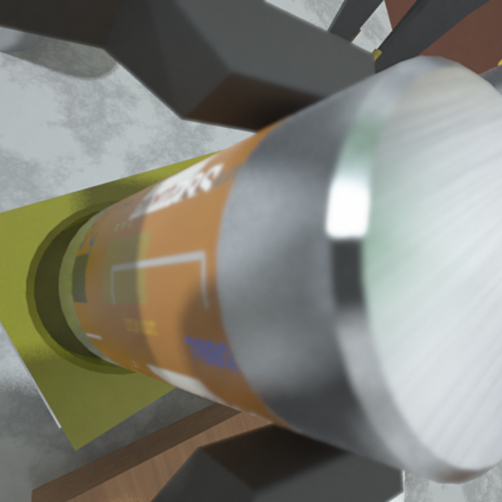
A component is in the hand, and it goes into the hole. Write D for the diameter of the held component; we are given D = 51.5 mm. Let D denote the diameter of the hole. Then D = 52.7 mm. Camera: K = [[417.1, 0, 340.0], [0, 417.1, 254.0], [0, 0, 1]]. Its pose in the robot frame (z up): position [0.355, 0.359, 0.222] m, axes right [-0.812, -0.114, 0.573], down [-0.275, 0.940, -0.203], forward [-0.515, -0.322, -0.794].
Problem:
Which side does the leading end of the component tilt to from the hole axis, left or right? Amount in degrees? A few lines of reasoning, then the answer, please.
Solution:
Leading end at (156, 282)
50 mm back along its center line: (243, 277)
If it were straight, that would be at (223, 277)
The difference has a component of 20.4 px right
At about 4.29 px/mm, that's 20.4 / 4.29 = 4.8 mm
Its tail end leans asin(4.8 / 50) = 6° that way, so its leading end points left
Answer: left, 6°

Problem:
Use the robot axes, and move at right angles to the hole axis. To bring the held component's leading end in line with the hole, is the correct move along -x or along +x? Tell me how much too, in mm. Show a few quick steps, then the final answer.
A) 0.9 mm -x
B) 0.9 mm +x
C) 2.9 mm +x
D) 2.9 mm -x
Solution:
Move right ≈ -3.2 mm, along [-0.97, -0.24, -0.06]
Move toward the bottom of the picture ≈ 0.9 mm, along [-0.23, 0.97, -0.13]
x: -3.2 × -0.97 + 0.9 × -0.23 = 2.9 mm
Answer: C

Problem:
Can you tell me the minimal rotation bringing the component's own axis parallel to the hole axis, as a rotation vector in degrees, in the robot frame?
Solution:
[-2, 5, -1]

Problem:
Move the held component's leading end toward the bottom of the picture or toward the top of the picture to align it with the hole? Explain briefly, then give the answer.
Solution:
Leading end at (156, 282), hole at (133, 285)
Gap along the axis ≈ 14.3 mm
Pushed straight in, it lands at (144, 283)
Its miss has a component of 2.9 px toward the top of the picture
Scale that way ≈ 3.03 px/mm
Offset = 2.9 / 3.03 = 1.0 mm
Answer: down

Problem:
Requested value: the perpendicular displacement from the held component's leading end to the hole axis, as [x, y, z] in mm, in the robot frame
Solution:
[2.9, 1.7, 0.1]

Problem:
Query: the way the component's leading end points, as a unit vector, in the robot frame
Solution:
[0.18, -0.08, -0.98]

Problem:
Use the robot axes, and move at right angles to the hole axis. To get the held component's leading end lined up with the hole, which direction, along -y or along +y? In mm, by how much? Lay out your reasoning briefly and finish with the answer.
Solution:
Move right ≈ -3.2 mm, along [-0.97, -0.24, -0.06]
Move toward the bottom of the picture ≈ 0.9 mm, along [-0.23, 0.97, -0.13]
y: -3.2 × -0.24 + 0.9 × 0.97 = 1.6 mm
Answer: +y, 1.6 mm

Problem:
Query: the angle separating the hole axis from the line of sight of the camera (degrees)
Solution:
13°

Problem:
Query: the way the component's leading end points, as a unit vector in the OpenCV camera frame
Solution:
[-0.70, 0.07, 0.71]

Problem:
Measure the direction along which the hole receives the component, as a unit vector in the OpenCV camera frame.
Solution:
[-0.63, 0.07, 0.77]

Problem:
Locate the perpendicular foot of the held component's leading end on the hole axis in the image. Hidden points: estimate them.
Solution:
(145, 285)
